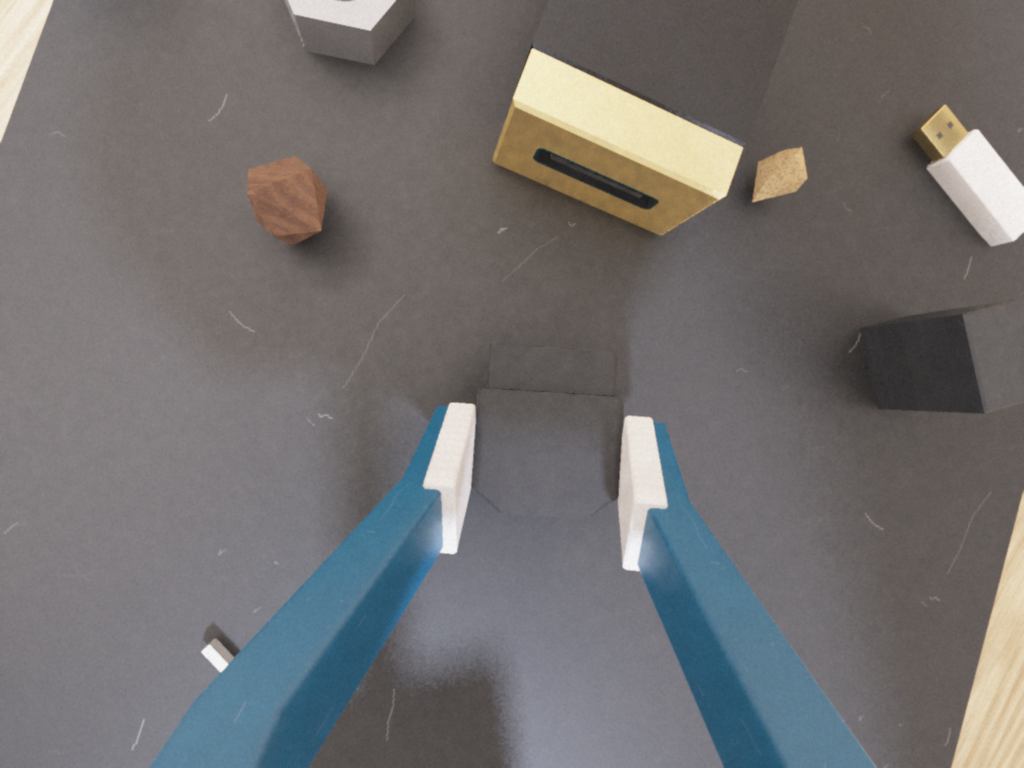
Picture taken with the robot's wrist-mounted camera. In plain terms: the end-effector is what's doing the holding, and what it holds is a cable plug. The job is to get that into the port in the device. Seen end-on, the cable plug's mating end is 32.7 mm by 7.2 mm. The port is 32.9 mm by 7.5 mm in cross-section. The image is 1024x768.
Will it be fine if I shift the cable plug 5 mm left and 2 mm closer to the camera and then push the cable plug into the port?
No. Swing the cable plug's back end 17 deg left, pivoting on its leading end. Roll it 13 deg clockwise, as seen from its back end. Then make that move, and push it straight in.
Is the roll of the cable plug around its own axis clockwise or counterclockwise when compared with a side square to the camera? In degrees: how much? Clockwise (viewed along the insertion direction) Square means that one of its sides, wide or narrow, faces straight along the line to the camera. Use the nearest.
0 deg
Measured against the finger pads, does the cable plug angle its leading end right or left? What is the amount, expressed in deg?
1 deg left
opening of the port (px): (595, 179)
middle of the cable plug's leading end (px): (553, 348)
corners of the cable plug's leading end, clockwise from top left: (489, 343), (618, 350), (615, 353), (492, 346)
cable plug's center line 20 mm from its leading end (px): (548, 425)
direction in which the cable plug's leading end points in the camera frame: [0.07, -1.00, 0.04]
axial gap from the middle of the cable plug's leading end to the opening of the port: 45 mm
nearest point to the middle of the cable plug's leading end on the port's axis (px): (536, 341)
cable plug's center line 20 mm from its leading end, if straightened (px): (526, 420)
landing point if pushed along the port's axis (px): (612, 188)
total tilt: 17 deg
